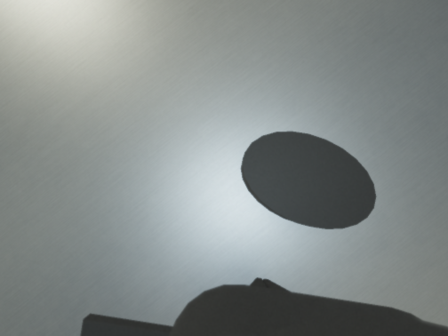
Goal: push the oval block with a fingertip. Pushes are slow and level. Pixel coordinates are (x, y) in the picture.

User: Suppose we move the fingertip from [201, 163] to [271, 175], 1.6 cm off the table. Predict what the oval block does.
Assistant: It slides along with almost no turn.
